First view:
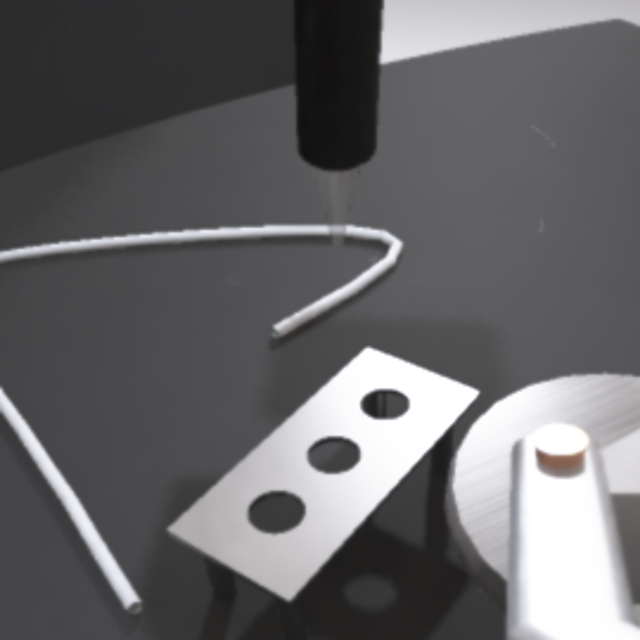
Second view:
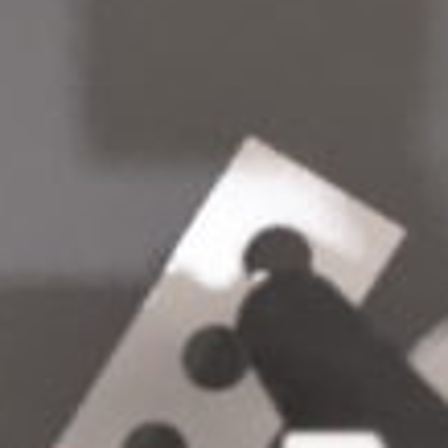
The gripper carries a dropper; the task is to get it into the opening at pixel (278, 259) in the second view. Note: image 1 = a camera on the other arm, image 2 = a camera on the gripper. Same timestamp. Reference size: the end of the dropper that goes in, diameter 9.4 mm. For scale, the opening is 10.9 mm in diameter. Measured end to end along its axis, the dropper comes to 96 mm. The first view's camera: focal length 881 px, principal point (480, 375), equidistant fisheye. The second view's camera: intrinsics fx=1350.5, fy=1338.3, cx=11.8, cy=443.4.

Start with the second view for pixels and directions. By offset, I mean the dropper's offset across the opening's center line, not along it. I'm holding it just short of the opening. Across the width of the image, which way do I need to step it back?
To the right.
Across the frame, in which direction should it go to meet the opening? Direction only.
right
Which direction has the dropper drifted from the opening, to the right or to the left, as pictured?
It has drifted to the left.
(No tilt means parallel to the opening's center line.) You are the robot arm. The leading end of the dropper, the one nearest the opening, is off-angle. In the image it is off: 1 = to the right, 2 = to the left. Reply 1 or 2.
2
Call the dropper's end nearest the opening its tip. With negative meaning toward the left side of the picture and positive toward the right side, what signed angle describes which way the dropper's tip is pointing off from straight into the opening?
-3°
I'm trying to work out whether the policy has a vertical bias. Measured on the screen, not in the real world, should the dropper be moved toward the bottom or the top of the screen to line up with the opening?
Top
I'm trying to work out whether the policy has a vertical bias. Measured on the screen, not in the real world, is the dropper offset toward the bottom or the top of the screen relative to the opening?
Bottom
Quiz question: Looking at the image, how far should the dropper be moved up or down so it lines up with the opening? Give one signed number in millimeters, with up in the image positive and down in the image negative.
+3.6 mm
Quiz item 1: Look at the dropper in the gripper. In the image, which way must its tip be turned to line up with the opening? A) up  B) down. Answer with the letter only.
B
